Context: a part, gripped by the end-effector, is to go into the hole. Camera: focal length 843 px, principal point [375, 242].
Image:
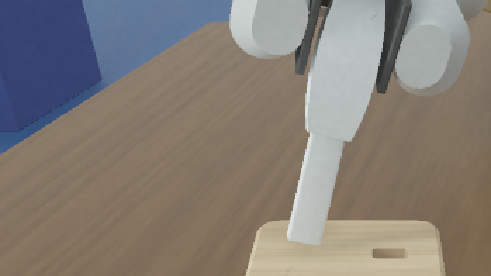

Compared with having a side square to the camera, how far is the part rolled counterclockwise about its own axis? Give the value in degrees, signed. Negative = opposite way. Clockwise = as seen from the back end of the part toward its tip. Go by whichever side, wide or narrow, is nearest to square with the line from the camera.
+7
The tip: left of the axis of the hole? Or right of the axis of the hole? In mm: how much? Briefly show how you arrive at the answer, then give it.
Tip at [303, 240], hole at [390, 252]
Gap along the axis ≈ 1.1 mm
Pushed straight in, it lands at [303, 249]
Its miss has a component of 86.3 px left
Scale that way ≈ 8.98 px/mm
Offset = 86.3 / 8.98 = 9.6 mm
=> Left, 9.6 mm
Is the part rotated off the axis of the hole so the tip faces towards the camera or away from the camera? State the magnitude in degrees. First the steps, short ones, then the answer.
If it were straight, the part would be seen about 62° from end-on
It's seen about 74° from end-on
Its back end leans 74 - 62 = 12° away from the camera, so its tip points towards the camera
=> Towards, 12°
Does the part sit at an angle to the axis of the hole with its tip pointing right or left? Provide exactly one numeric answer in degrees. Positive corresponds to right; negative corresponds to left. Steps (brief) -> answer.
Tip at [303, 240]
20 mm back along its center line: [344, 62]
If it were straight, that would be at [295, 64]
The difference has a component of 48.4 px right
At about 9.78 px/mm, that's 48.4 / 9.78 = 4.9 mm
Its back end leans asin(4.9 / 20) = 14° that way, so its tip points left
=> -14
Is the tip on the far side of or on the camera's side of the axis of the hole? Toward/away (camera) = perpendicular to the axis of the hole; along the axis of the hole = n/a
Far side
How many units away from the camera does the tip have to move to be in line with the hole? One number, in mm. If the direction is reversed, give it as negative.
-1.1
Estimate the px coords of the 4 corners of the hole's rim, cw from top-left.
[372, 248], [407, 248], [408, 257], [372, 257]
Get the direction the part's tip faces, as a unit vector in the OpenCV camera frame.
[-0.24, 0.94, 0.26]
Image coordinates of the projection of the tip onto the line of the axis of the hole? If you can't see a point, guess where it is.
[390, 243]
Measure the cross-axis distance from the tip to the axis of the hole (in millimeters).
9.7 mm
